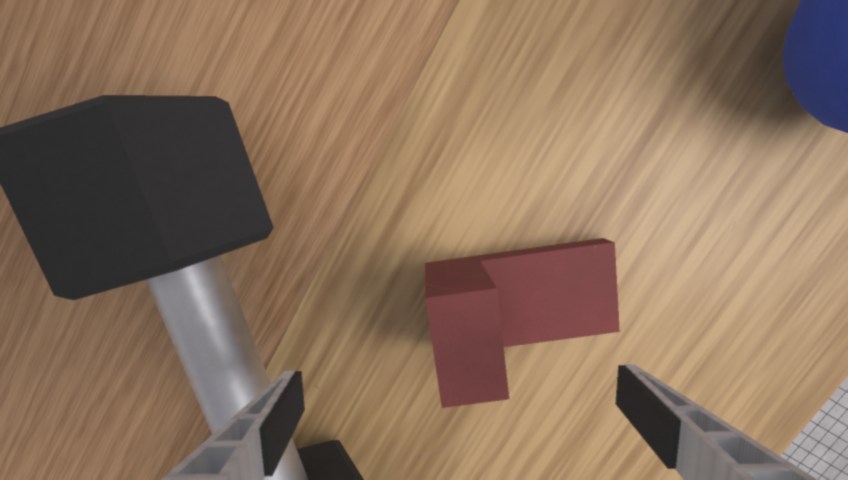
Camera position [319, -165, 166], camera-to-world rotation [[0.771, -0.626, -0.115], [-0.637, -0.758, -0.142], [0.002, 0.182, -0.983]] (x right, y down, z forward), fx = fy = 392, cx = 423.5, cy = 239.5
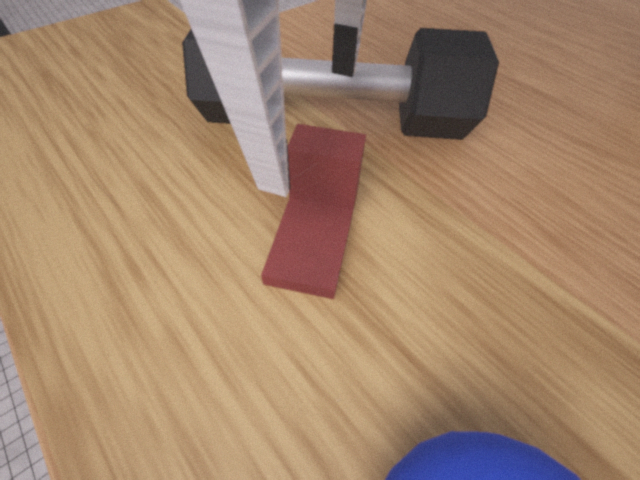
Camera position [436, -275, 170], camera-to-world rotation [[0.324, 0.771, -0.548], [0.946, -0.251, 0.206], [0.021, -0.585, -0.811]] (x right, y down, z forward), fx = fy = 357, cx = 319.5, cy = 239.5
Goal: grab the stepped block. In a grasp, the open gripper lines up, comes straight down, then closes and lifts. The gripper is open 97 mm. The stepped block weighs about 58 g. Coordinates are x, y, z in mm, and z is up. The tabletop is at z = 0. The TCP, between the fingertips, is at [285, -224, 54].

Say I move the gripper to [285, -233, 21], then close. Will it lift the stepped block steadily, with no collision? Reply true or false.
true

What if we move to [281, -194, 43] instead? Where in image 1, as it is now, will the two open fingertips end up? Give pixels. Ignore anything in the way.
[241, 313] and [535, 308]

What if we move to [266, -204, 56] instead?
[211, 383] and [528, 377]

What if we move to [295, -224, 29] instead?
[344, 336] and [606, 331]

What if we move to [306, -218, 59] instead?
[335, 343] and [669, 336]

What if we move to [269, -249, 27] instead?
[336, 420] and [583, 415]

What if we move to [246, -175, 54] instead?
[101, 352] and [419, 346]
